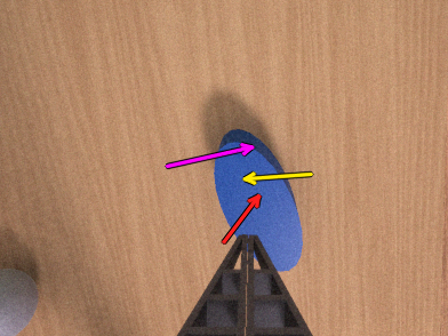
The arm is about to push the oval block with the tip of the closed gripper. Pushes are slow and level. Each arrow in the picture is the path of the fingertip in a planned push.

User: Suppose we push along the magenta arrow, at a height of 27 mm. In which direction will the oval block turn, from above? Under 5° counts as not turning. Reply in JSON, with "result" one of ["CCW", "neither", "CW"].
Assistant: {"result": "CW"}
